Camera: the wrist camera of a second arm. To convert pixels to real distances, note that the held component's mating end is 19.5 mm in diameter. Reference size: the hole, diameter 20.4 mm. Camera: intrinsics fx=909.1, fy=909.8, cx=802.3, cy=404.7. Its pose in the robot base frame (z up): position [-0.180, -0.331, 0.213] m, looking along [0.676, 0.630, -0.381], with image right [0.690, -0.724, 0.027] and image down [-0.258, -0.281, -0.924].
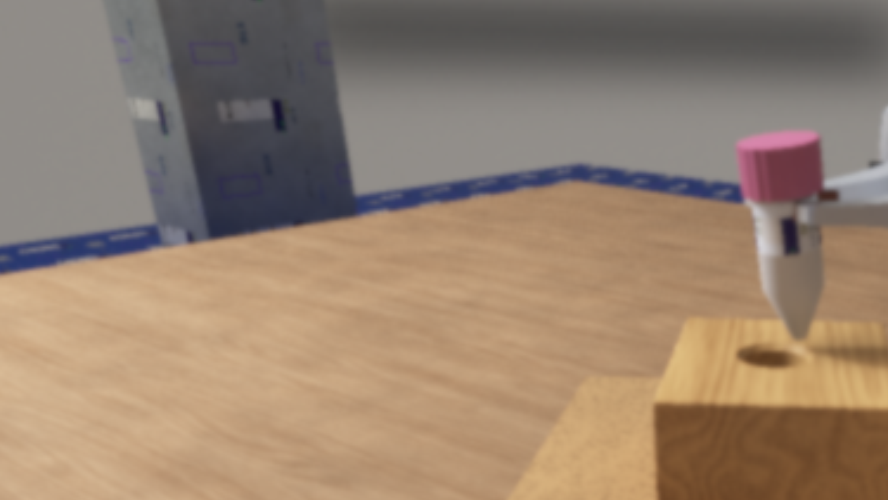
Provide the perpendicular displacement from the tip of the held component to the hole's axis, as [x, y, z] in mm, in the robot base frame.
[-10.3, 0.8, 0.0]
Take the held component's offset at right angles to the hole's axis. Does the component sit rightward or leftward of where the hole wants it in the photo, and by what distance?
Rightward, 8 mm
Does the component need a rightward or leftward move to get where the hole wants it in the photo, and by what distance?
Leftward, 8 mm
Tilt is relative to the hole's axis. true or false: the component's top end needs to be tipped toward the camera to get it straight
false
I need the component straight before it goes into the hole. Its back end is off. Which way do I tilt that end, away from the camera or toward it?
Away from the camera.
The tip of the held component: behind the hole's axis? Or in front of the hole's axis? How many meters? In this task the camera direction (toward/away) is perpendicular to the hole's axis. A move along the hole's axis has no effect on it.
Unclear from this view: probably between 0.000 m and 0.010 m behind. A closer look or another angle would help.
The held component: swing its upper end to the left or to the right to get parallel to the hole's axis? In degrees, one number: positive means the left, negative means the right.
-7
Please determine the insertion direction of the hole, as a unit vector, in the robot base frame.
[0.00, 0.00, -1.00]
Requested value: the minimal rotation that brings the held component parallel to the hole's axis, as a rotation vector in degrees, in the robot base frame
[2, 8, 0]
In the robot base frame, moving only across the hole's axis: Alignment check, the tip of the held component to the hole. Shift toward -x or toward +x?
-x
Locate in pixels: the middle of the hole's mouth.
[775, 354]
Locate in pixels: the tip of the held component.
[800, 337]
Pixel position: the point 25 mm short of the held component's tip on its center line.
[791, 262]
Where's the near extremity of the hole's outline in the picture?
[774, 365]
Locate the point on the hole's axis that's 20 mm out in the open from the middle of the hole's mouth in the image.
[776, 292]
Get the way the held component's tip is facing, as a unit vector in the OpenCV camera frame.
[0.10, 0.89, 0.45]
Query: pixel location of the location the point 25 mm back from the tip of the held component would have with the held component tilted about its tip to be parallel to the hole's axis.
[802, 260]
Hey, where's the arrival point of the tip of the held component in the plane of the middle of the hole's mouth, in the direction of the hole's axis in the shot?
[799, 348]
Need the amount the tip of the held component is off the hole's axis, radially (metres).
0.010
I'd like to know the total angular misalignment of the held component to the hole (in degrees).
9
